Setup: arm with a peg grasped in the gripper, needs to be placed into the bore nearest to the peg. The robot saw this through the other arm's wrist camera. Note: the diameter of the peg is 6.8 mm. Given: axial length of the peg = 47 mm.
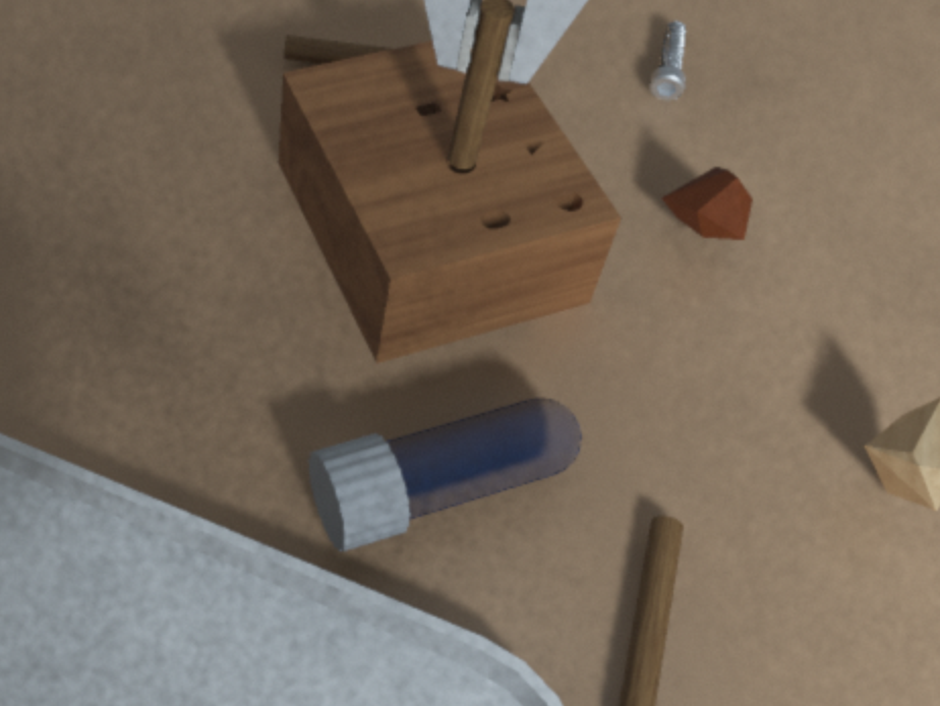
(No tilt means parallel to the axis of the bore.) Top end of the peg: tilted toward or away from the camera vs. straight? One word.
toward
